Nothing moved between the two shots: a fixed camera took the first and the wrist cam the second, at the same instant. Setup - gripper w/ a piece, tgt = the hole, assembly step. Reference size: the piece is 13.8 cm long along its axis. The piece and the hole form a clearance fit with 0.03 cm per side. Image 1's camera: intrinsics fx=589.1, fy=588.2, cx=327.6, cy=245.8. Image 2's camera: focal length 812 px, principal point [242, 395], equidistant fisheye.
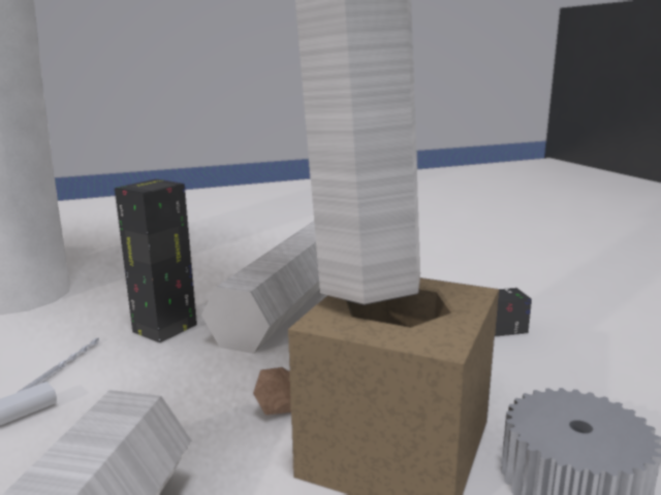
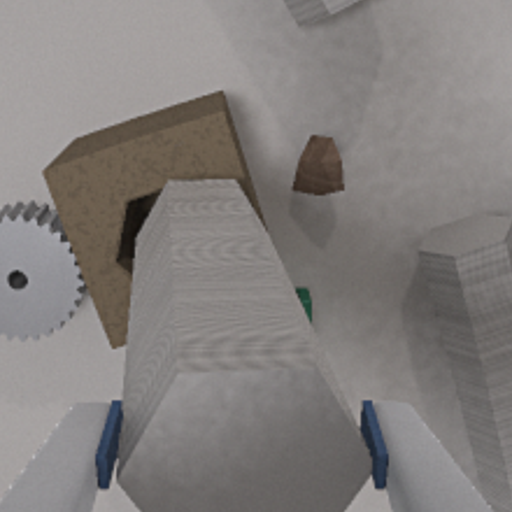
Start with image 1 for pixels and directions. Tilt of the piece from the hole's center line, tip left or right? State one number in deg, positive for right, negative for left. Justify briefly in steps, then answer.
Tip at [371, 283]
50 mm back along its center line: [363, 149]
If it were straight, that would be at [373, 150]
The difference has a component of 9.8 px left
At about 2.86 px/mm, that's 9.8 / 2.86 = 3.4 mm
Its rear end leans asin(3.4 / 50) = 4° that way, so its tip points right
=> +4
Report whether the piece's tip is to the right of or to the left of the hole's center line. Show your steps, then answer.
Tip at [371, 283], hole at [397, 302]
Gap along the axis ≈ 7.0 mm
Pushed straight in, it lands at [371, 300]
Its miss has a component of 25.8 px left
Scale that way ≈ 2.66 px/mm
Offset = 25.8 / 2.66 = 9.7 mm
=> Left
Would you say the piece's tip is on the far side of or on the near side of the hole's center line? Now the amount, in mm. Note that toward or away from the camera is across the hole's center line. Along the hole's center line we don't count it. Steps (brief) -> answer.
Image 1: tip at [371, 283], hole at [397, 302]
Image 2: tip at [202, 235], hole at [176, 244]
Let g be the gap along the axis, d the offset away from image 1's camera, and s the offset to the right in image 1
s ≈ -9.7 mm
In image 1 it looks 6.8 mm out along the axis: 0.92 g + 0.4 d + 0.01 s = 6.8
In image 2 it looks 7.4 mm across the axis (right is positive): 0.73 d - 0.68 s = 7.4
Solving: g = 7.0 mm, d = 1.1 mm
=> Far side, 1.1 mm
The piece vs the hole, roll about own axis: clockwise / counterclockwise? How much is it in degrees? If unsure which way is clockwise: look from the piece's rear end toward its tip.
Clockwise, 17°
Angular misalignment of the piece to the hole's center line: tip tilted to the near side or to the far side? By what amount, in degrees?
Near side, 2°
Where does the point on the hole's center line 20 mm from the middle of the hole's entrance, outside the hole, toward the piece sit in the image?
[398, 251]
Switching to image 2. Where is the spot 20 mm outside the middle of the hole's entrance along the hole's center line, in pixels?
[173, 263]
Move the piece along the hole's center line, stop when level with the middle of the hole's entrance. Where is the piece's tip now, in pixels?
[202, 229]
